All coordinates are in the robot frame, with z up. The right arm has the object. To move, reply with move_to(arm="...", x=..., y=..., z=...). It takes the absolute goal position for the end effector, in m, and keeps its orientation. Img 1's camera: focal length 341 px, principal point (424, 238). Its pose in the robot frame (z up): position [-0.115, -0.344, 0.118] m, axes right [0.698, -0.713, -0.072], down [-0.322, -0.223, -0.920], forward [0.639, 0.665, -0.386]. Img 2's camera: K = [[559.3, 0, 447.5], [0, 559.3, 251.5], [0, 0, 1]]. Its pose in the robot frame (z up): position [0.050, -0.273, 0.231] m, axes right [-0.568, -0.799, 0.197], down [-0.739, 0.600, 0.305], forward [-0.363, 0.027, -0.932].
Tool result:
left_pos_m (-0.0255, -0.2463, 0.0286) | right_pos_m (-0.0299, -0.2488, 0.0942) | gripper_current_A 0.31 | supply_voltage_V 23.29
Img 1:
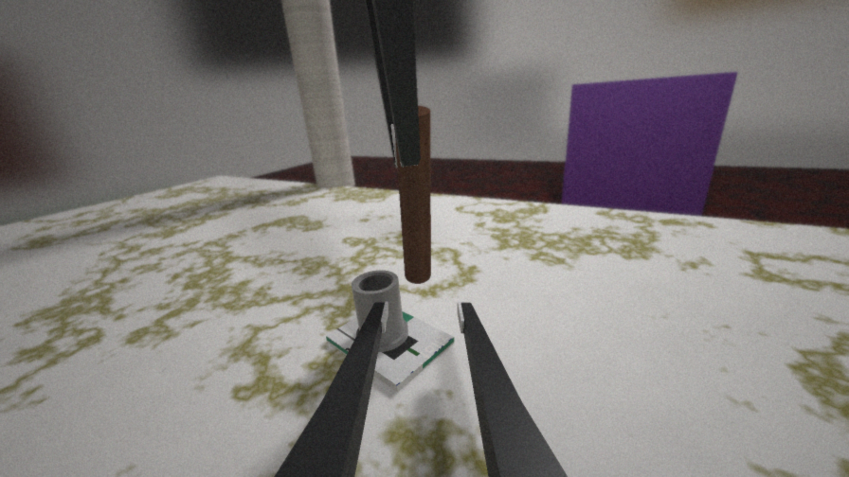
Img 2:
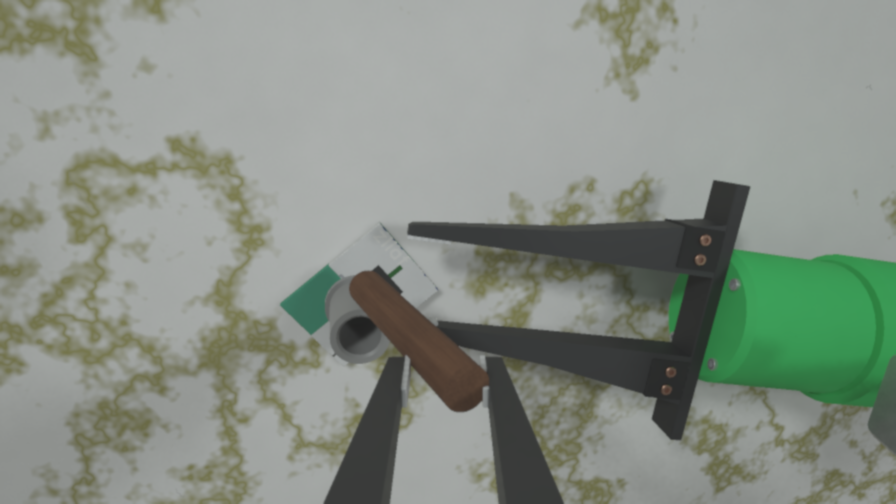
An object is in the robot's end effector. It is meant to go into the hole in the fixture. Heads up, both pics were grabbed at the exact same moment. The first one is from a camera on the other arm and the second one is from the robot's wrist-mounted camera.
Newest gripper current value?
0.31 A
